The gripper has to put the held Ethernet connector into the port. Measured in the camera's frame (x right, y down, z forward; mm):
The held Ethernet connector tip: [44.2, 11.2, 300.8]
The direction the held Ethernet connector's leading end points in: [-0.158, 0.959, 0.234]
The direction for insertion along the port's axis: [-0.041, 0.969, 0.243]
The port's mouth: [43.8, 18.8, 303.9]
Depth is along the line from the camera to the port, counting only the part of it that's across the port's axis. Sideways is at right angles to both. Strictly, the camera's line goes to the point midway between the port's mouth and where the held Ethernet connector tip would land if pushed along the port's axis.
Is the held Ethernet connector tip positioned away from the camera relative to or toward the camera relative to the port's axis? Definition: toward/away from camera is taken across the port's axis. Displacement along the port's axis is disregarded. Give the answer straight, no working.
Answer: toward
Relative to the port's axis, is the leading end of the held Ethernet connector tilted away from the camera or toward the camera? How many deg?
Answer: toward, 1°
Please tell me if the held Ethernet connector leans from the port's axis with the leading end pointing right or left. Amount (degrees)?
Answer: left, 7°
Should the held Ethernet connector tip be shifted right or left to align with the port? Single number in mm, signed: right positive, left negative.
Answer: -0.3
